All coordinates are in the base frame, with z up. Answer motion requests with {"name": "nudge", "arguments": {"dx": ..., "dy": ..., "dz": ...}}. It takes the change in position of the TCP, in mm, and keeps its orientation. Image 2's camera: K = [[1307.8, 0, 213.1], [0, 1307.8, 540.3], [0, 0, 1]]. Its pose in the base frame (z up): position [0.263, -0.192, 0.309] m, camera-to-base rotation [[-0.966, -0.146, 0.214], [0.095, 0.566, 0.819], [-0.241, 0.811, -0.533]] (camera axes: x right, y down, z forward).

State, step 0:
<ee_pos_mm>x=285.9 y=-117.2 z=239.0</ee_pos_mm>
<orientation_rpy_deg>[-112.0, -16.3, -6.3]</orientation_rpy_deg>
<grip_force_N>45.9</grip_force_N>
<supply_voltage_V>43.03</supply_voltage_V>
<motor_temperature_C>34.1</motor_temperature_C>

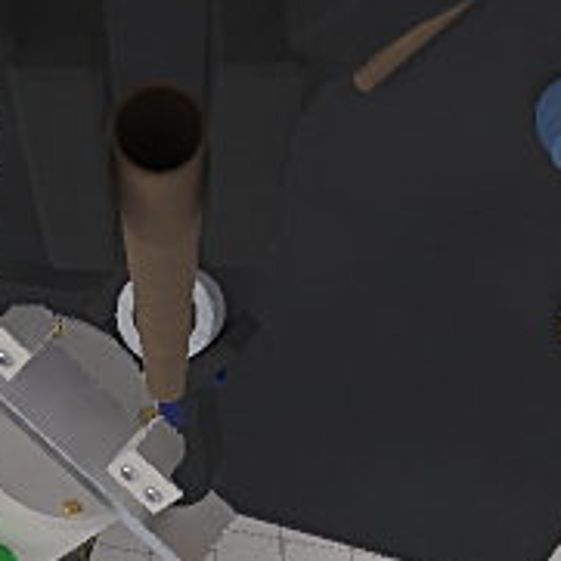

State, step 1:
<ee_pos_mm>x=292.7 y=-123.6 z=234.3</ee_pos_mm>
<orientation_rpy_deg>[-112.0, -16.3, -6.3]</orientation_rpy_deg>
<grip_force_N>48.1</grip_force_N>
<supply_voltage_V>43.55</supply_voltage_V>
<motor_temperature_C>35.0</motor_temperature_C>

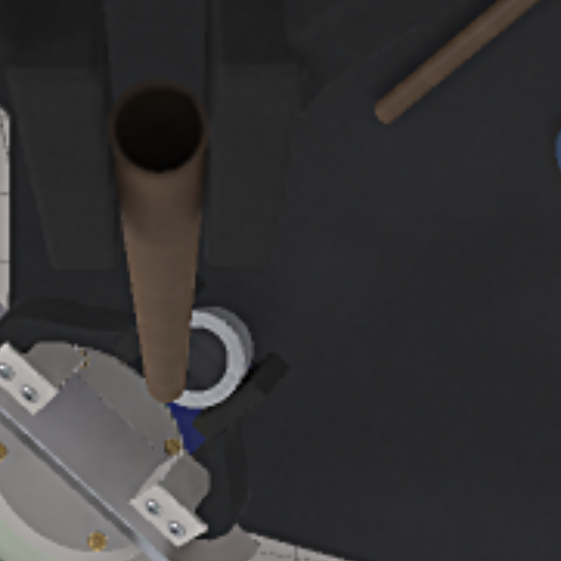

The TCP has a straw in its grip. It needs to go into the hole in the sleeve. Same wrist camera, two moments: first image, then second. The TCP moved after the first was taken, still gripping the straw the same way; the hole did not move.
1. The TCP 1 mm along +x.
{"name": "nudge", "arguments": {"dx": 1.0, "dy": 0.0, "dz": 0.0}}

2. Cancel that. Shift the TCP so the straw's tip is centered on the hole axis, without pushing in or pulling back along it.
{"name": "nudge", "arguments": {"dx": -1.7, "dy": -1.2, "dz": -1.6}}
